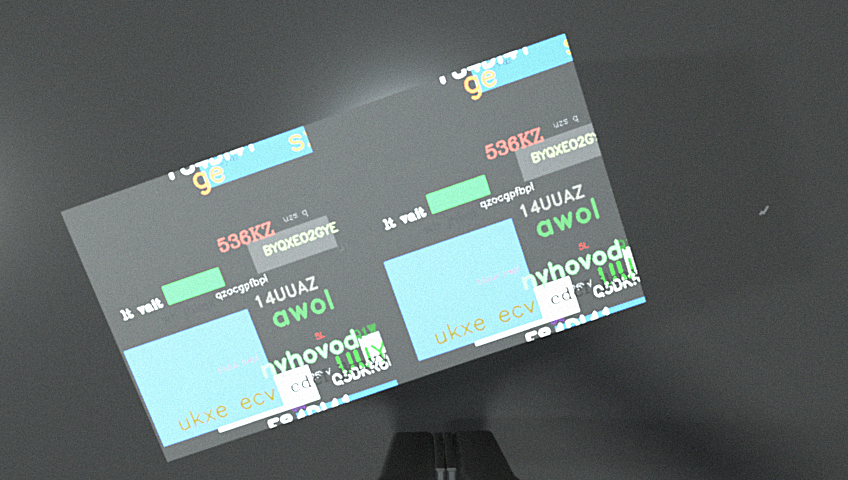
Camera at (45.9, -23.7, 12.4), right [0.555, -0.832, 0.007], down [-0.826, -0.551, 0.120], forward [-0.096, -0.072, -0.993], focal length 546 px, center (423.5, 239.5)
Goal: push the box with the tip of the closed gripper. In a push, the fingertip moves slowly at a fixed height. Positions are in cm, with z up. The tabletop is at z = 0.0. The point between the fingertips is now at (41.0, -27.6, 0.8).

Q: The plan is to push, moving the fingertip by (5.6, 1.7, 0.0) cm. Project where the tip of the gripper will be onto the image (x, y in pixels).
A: (524, 204)

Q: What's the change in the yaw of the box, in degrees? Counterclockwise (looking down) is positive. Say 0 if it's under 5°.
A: 33
